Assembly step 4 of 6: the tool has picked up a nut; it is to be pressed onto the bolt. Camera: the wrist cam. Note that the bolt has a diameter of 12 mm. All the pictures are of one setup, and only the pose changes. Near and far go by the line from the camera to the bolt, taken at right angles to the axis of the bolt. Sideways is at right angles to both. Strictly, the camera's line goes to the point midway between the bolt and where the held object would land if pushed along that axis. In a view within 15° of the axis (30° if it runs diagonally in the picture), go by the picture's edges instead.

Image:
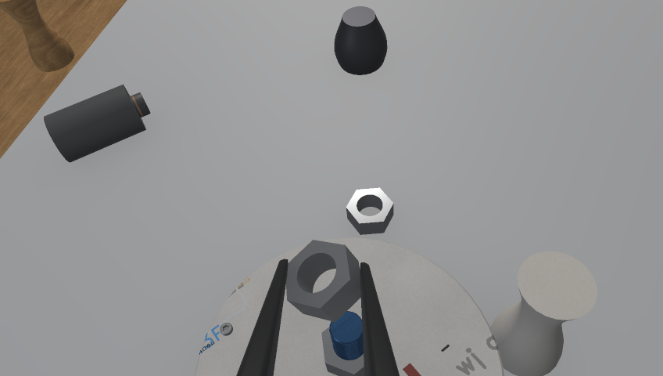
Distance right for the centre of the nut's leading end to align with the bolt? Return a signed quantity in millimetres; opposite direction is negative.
2.2
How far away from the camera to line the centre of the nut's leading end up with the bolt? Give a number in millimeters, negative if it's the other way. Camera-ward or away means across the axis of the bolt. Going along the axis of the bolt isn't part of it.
-1.1
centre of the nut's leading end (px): [331, 287]
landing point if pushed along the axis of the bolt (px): [339, 325]

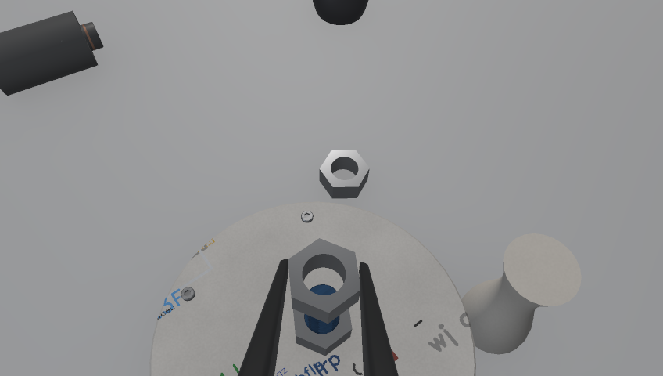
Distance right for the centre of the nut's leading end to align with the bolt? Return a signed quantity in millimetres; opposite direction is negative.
0.0
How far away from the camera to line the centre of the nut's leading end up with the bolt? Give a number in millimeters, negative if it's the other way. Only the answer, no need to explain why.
0.0
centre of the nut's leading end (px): [323, 286]
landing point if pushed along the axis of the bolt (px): [322, 301]

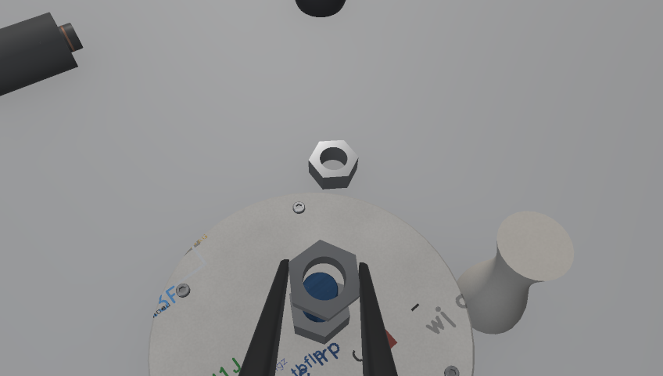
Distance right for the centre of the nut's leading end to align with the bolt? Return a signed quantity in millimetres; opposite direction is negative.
-1.1
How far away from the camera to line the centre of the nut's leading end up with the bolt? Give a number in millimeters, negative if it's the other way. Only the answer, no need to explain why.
2.0
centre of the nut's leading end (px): [323, 283]
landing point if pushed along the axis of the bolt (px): [323, 295]

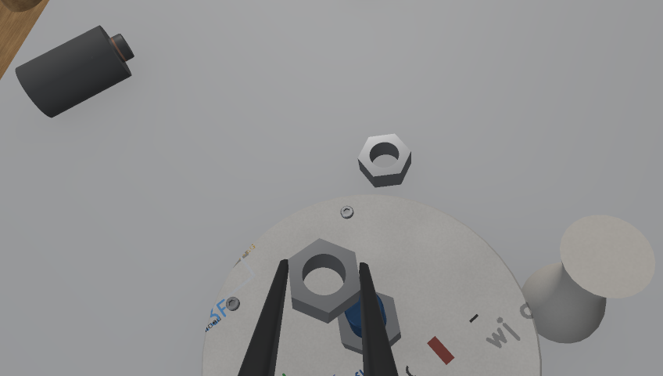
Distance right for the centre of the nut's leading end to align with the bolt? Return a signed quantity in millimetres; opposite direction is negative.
8.3
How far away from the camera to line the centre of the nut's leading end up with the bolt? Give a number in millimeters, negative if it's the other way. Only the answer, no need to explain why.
-9.0
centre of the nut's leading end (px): [323, 286]
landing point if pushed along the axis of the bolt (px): [326, 292]
